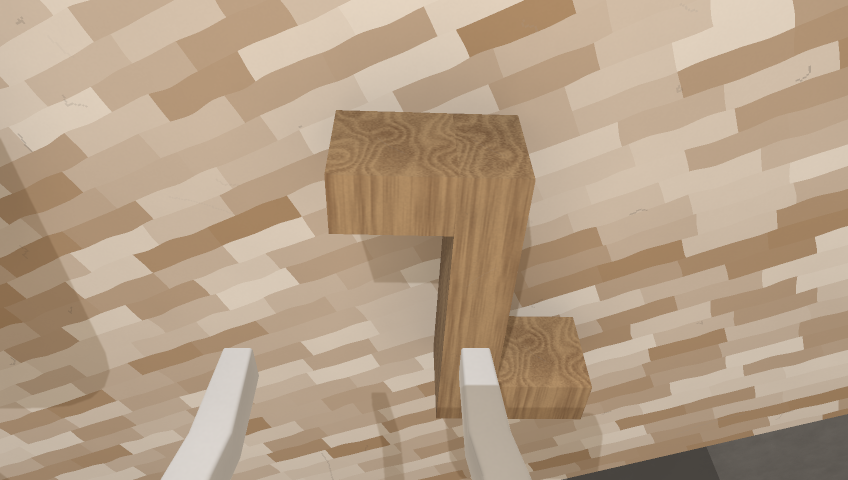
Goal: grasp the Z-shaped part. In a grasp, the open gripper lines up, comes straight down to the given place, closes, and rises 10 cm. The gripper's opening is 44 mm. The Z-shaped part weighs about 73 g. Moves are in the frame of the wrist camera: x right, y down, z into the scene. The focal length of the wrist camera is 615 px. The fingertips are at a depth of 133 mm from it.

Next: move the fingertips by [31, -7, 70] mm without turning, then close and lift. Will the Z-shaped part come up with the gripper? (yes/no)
yes
